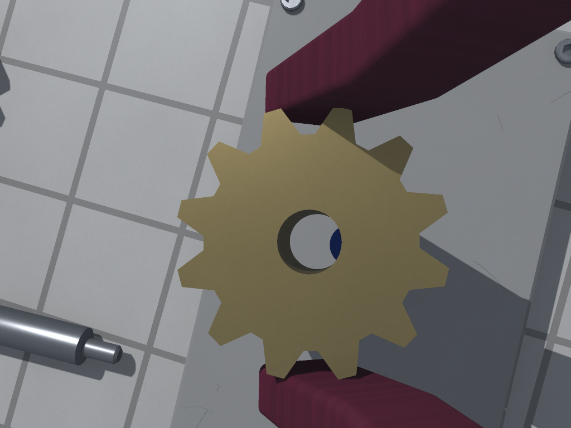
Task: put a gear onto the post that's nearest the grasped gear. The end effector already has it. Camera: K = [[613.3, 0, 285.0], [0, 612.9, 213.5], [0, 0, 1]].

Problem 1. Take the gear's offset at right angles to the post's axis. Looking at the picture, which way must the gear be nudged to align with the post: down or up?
Down
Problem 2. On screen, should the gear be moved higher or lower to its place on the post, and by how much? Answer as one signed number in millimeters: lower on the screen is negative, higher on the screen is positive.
-0.7 mm
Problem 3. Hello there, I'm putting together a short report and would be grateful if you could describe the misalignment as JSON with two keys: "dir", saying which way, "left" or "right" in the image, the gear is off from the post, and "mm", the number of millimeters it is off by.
{"dir": "left", "mm": 6.3}
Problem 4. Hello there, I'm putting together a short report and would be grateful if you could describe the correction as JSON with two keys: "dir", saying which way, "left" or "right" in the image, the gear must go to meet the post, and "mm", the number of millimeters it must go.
{"dir": "right", "mm": 6.3}
